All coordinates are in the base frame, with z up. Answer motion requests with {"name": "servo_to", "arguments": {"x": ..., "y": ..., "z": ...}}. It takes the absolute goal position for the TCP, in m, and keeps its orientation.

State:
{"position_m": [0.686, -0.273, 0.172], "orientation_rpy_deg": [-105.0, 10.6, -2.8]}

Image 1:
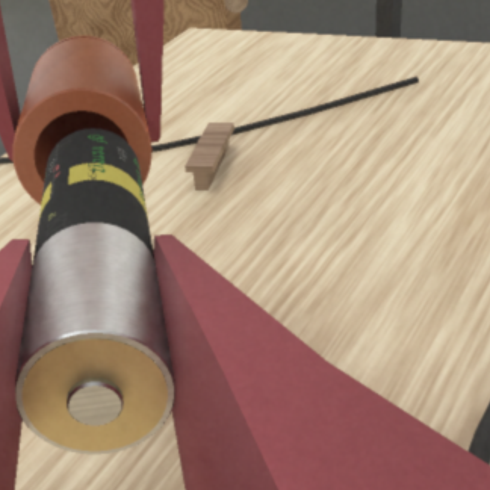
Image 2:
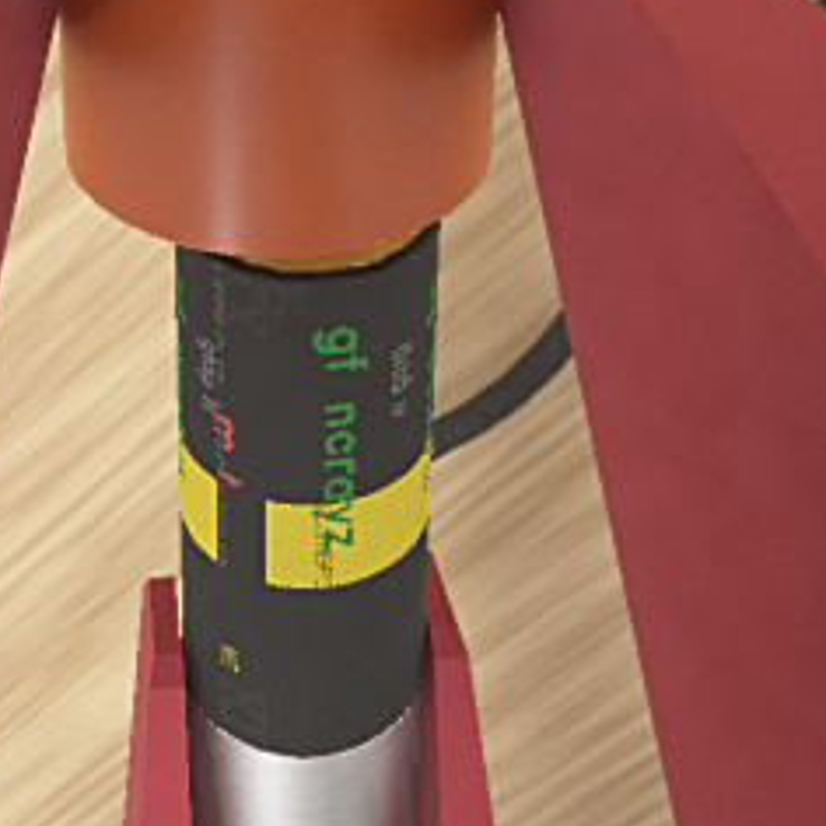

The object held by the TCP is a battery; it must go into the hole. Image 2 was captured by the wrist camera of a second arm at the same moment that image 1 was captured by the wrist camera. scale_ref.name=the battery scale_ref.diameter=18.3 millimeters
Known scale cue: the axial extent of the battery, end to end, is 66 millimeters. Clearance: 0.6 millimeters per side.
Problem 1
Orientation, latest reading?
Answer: [-105.0, 10.6, -2.8]
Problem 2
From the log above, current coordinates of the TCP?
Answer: [0.686, -0.273, 0.172]
